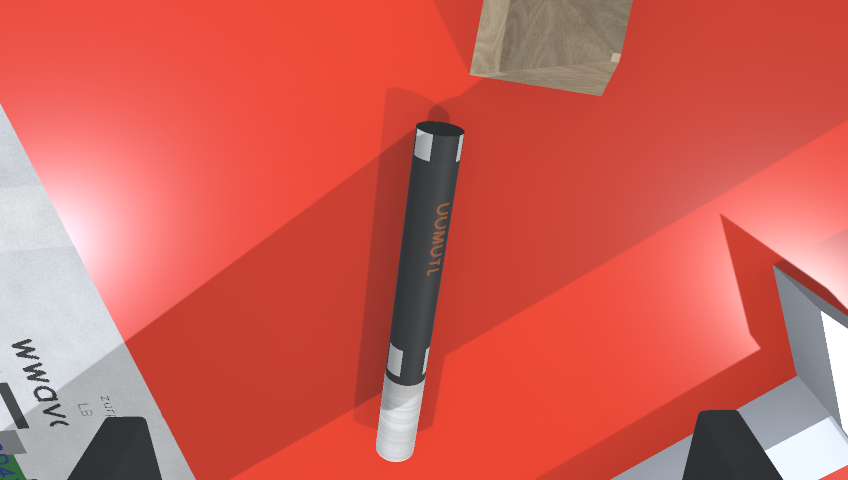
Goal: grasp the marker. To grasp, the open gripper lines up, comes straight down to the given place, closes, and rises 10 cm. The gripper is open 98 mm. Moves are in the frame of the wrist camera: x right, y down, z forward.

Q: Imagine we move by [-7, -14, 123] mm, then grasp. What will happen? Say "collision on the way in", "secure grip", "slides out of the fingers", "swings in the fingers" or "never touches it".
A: secure grip
